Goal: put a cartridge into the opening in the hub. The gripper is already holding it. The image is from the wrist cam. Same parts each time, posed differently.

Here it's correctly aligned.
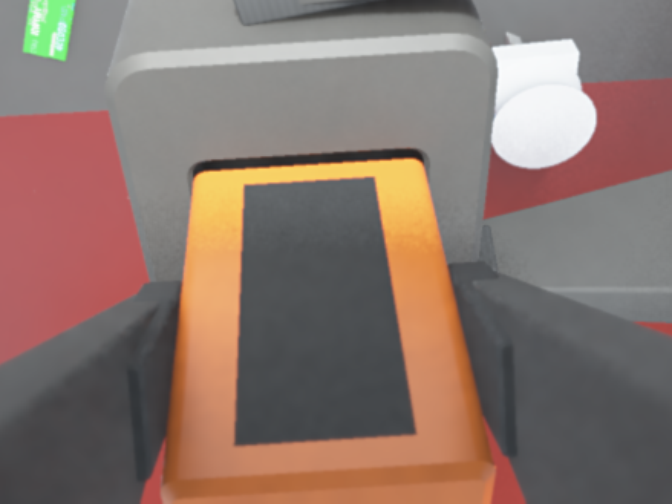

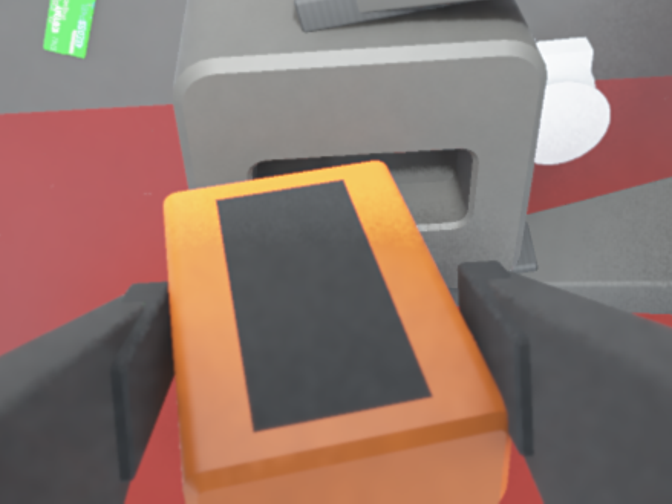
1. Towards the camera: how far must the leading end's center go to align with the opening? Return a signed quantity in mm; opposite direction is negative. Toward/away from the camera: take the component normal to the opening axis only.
-2.2
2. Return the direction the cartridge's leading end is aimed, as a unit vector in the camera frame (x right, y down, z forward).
[-0.19, -0.50, 0.84]
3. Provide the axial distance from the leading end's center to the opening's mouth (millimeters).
5.0

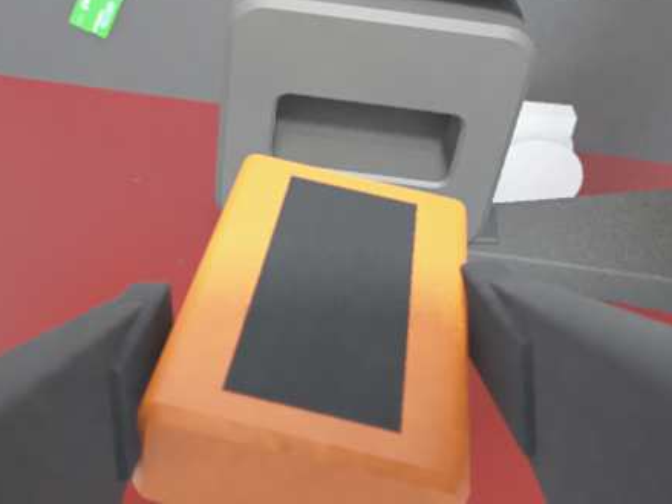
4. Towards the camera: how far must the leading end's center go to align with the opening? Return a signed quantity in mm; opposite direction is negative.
-7.5
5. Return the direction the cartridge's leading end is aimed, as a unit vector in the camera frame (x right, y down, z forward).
[0.15, -0.50, 0.85]
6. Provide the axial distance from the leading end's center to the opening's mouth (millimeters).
32.2

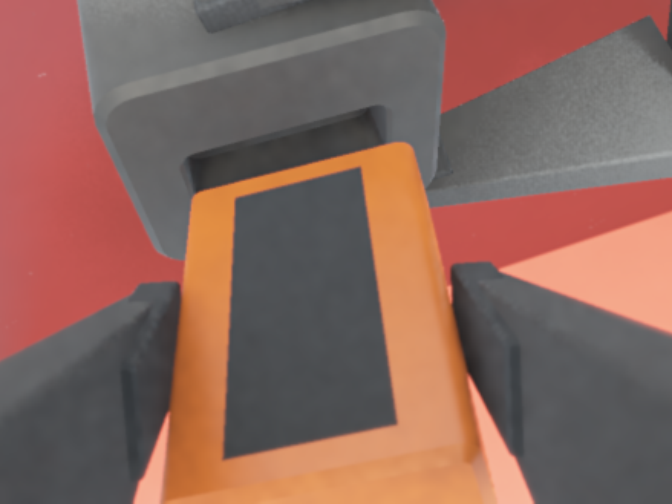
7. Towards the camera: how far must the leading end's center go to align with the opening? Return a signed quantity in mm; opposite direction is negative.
-8.3
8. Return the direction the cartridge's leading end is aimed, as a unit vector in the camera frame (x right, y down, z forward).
[-0.04, -0.61, 0.79]
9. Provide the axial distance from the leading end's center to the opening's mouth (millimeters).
14.7

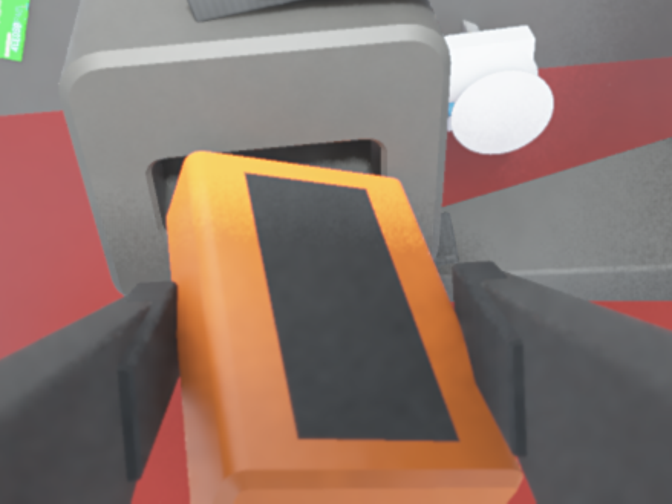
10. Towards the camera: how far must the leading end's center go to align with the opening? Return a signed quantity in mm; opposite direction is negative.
0.0
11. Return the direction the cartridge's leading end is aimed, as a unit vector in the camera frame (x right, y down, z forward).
[-0.19, -0.62, 0.76]
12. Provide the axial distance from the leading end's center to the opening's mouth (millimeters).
1.9

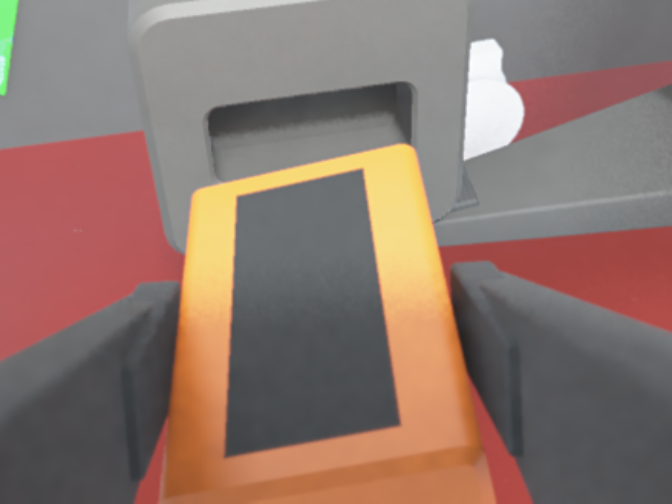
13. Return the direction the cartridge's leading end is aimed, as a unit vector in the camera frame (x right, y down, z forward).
[-0.04, -0.61, 0.79]
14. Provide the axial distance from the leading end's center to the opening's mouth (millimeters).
17.8

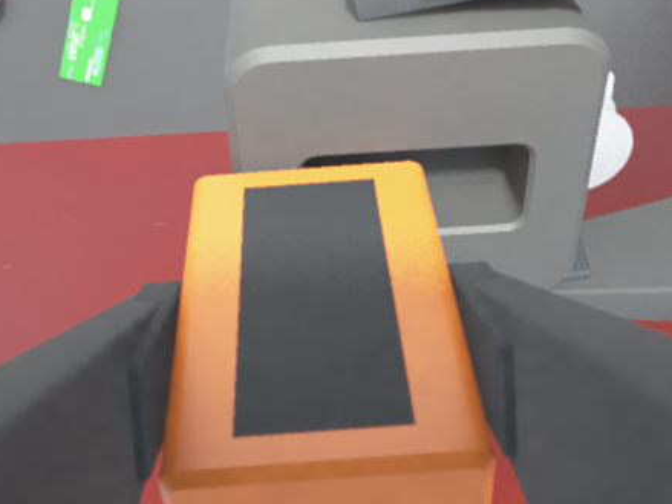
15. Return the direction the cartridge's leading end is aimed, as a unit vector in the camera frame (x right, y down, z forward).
[-0.04, -0.57, 0.82]
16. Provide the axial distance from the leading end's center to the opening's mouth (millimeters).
0.6

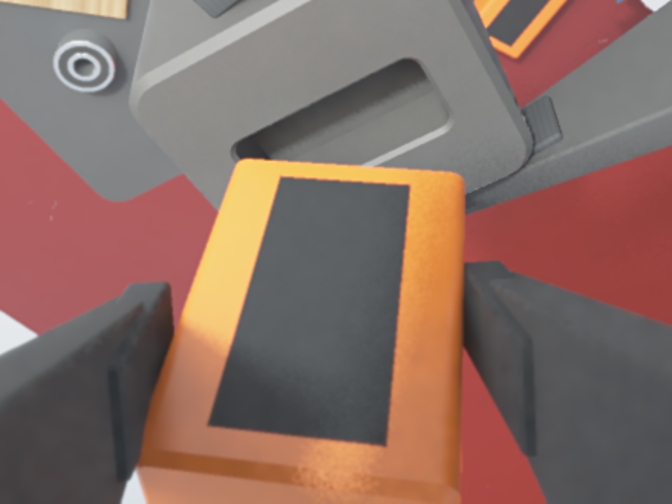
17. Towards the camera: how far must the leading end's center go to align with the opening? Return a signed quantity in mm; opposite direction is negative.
0.0
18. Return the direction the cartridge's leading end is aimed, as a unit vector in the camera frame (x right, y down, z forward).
[0.16, -0.60, 0.79]
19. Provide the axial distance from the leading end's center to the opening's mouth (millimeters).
17.1
